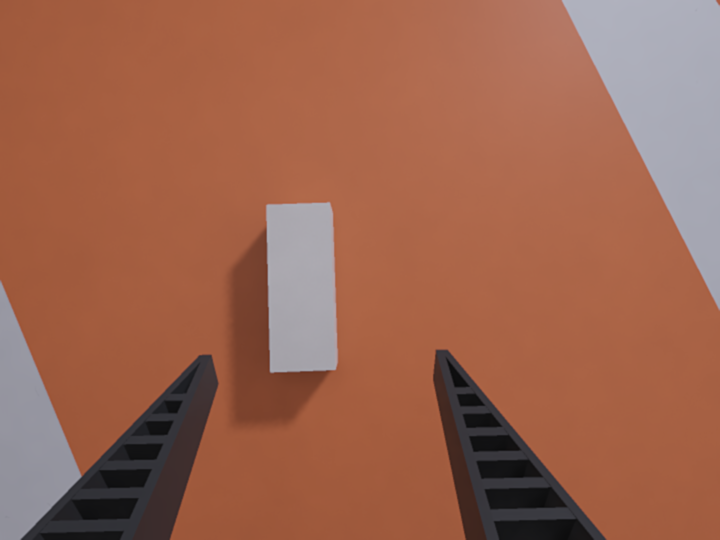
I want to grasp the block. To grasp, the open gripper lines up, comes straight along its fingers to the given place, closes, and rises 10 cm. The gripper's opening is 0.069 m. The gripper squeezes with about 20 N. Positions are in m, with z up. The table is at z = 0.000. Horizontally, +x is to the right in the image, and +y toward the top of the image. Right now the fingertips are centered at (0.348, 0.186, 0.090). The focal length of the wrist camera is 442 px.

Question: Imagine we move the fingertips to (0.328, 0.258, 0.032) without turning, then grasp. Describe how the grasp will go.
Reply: The fingers miss it, and close on air.

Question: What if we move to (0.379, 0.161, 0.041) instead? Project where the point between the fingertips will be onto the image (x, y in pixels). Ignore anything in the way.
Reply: (405, 409)

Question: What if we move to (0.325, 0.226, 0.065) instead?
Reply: (268, 249)

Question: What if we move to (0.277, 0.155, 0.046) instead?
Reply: (156, 427)

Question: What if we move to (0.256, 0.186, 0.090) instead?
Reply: (29, 367)

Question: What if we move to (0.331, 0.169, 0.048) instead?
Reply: (290, 394)

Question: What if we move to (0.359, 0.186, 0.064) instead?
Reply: (360, 356)

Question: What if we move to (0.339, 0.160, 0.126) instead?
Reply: (274, 503)

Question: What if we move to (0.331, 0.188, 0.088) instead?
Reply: (273, 358)
